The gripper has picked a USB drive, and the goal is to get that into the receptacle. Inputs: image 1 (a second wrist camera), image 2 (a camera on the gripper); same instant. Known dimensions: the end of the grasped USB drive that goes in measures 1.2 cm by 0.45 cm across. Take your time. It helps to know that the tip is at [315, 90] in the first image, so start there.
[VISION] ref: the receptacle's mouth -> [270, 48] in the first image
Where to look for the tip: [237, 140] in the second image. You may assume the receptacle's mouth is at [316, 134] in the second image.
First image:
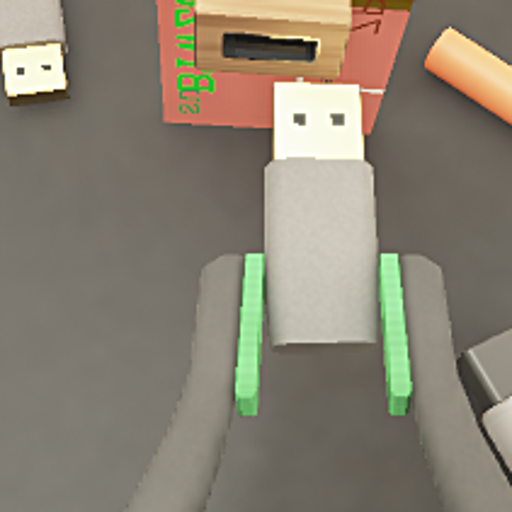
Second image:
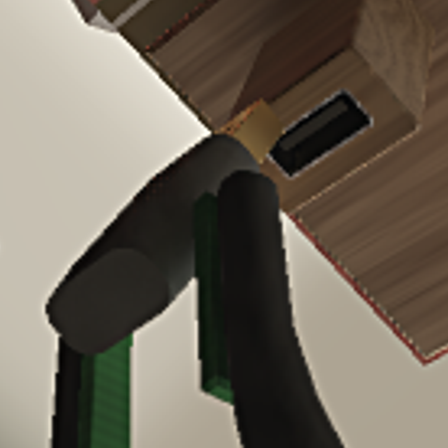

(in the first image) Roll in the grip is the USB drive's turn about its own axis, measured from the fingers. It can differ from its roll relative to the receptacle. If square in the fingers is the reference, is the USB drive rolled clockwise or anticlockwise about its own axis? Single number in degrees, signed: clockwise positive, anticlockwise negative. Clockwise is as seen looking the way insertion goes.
5
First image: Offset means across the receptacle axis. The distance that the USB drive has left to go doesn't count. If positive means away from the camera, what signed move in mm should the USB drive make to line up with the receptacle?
-6.3 mm
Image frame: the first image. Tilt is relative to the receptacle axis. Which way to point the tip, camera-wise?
Away from the camera.
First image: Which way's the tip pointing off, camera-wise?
Toward the camera.
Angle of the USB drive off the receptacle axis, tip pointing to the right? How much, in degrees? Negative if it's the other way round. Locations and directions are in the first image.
-1
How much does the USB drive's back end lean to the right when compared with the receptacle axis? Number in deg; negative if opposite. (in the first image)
1
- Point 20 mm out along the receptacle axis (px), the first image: [268, 175]
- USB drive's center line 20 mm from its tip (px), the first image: [320, 223]
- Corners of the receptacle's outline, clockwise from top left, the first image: [225, 33], [318, 40], [314, 62], [224, 56]
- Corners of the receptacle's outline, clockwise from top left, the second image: [262, 147], [344, 90], [372, 121], [290, 177]
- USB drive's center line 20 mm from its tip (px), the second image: [174, 218]
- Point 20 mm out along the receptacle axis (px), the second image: [287, 228]
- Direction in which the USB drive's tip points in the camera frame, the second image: [0.35, -0.40, 0.84]
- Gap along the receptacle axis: 2.4 mm
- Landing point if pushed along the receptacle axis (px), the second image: [241, 130]
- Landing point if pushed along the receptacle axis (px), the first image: [315, 76]
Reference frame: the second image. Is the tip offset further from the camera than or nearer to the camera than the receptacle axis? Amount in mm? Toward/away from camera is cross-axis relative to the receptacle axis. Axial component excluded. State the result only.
2.9 mm further
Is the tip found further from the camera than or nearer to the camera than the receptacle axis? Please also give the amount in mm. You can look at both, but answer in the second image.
2.9 mm further
